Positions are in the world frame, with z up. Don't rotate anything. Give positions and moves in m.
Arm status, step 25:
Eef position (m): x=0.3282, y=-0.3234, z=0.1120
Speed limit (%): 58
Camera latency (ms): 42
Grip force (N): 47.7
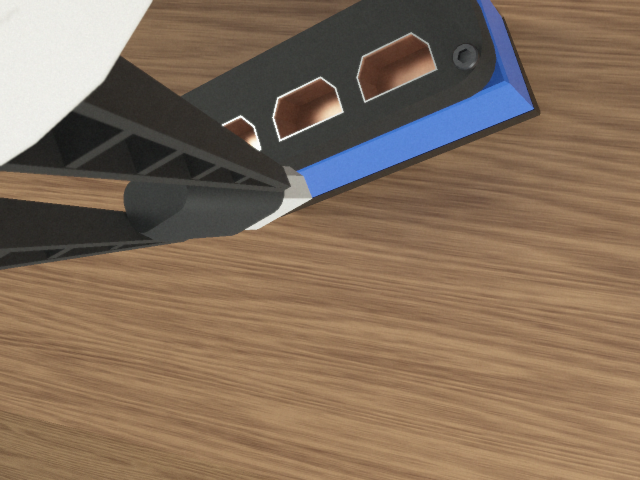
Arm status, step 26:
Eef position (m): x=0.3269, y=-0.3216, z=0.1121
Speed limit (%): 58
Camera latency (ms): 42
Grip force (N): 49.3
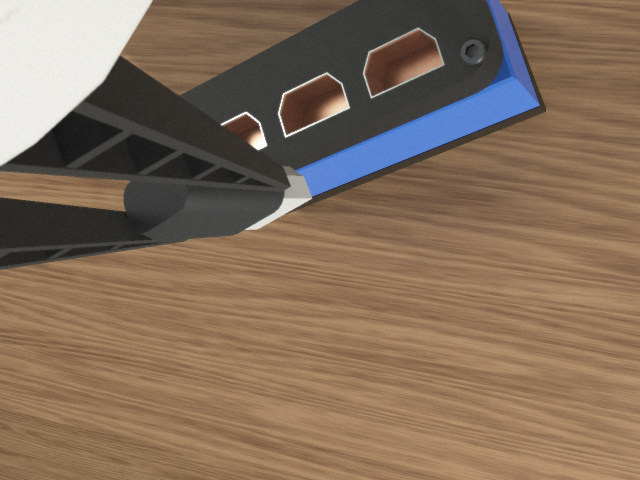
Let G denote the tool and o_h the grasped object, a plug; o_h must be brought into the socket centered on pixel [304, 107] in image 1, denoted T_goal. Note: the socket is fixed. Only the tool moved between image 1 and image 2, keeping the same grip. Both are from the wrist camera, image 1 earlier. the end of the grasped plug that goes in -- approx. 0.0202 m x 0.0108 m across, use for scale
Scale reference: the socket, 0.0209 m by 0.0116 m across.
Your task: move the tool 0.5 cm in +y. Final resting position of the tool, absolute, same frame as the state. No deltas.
x=0.3269, y=-0.3166, z=0.1121

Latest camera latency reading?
42 ms

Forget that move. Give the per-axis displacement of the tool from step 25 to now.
x=-0.0013, y=0.0018, z=0.0001
